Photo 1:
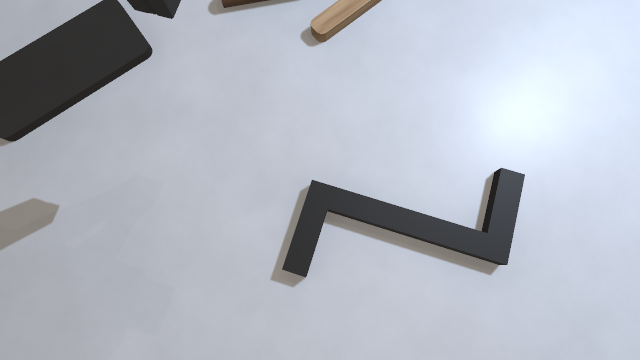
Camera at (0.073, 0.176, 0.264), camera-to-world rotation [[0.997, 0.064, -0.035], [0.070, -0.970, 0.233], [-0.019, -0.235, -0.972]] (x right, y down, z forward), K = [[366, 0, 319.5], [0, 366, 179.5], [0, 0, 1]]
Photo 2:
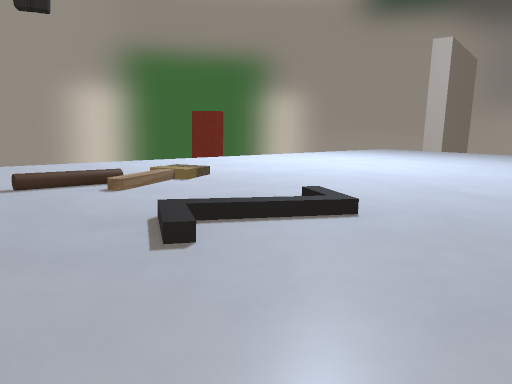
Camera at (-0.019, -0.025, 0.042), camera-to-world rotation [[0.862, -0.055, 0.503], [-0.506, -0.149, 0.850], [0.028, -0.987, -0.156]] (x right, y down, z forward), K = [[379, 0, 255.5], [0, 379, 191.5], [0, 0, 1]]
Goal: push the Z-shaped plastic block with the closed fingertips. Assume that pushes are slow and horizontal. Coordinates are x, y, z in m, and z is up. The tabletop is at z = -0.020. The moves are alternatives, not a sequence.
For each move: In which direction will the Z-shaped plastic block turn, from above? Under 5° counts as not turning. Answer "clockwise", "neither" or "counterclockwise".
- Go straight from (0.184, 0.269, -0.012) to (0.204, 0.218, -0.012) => clockwise
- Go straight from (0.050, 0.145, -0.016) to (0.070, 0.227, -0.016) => clockwise
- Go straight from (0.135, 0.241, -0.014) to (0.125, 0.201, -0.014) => neither
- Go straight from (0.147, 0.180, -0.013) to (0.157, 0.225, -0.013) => counterclockwise
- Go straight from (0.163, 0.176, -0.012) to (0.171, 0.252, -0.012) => counterclockwise
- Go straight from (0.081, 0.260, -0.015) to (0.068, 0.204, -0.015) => counterclockwise
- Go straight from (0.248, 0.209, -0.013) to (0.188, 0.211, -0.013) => neither
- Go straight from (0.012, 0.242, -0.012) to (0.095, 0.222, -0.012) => neither
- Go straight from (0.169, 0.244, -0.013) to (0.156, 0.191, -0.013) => clockwise
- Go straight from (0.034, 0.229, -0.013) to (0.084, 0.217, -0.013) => neither
